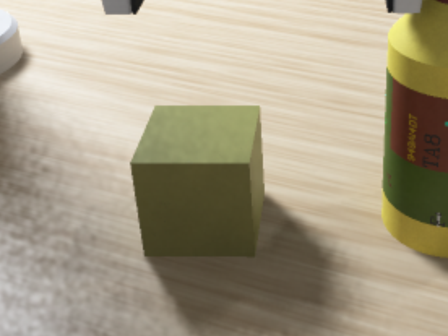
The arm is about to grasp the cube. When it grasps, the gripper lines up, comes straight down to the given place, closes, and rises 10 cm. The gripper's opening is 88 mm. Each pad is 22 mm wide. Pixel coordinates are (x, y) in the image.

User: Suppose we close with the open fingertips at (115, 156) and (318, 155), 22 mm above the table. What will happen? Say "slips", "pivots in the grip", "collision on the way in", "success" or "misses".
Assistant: success
